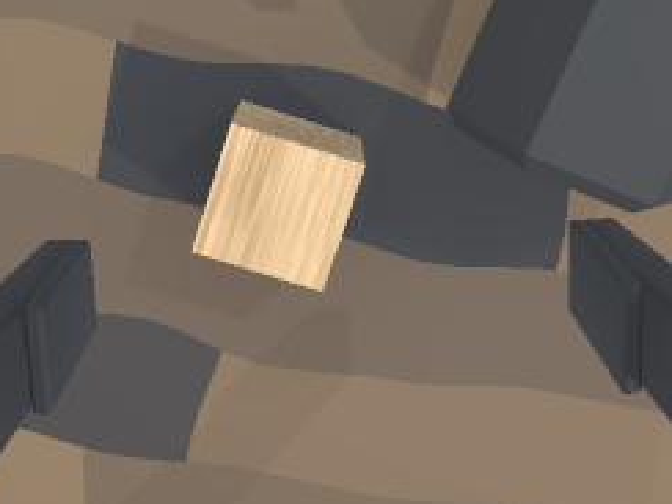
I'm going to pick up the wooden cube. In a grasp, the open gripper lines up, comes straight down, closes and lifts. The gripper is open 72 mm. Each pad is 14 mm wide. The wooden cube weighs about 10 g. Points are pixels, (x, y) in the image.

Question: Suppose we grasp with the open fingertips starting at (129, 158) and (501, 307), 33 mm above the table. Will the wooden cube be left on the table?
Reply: Yes
